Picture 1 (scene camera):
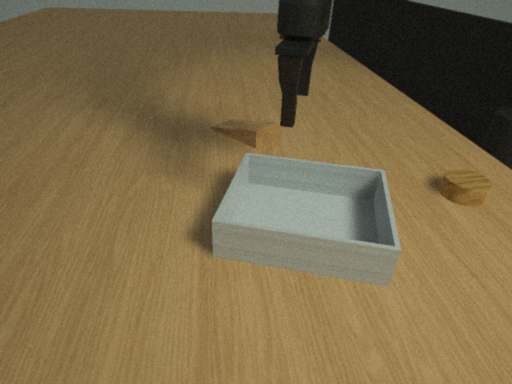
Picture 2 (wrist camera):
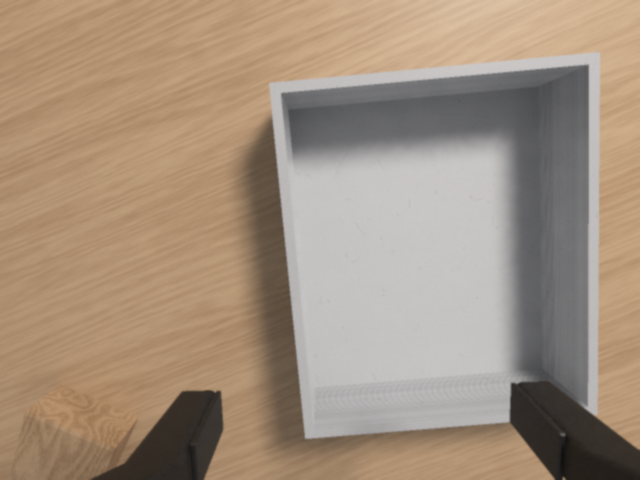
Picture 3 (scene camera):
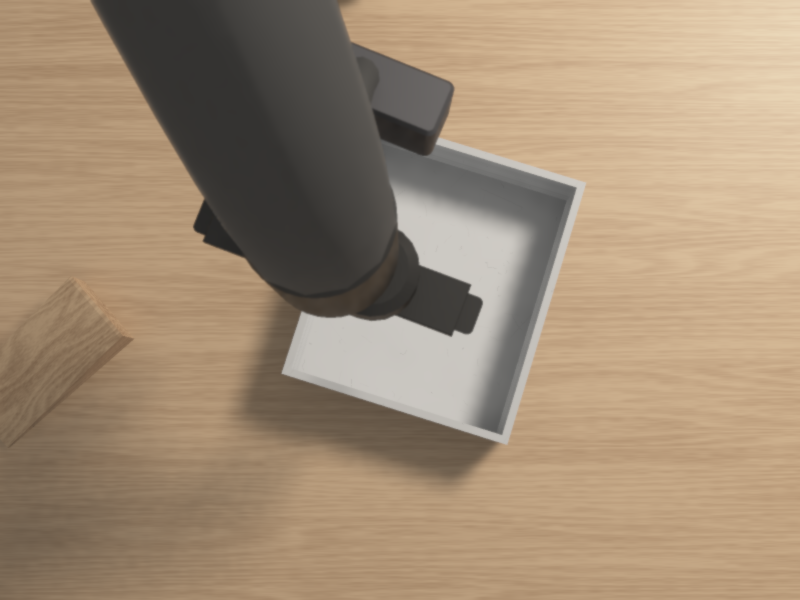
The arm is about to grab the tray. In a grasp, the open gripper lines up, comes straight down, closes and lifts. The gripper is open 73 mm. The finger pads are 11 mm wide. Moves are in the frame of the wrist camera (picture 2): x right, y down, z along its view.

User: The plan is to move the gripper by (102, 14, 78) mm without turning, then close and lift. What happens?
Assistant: It's held firmly, and lifts cleanly.

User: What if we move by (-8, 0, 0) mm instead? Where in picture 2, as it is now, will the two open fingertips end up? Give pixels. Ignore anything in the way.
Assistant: (189, 409) and (476, 401)

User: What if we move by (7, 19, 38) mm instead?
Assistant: (270, 418) and (479, 412)

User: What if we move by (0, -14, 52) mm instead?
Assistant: (254, 318) and (446, 312)

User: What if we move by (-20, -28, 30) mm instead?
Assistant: (184, 285) and (406, 279)

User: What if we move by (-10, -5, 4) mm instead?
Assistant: (186, 383) and (463, 376)

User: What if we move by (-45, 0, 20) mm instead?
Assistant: (91, 382) and (331, 376)
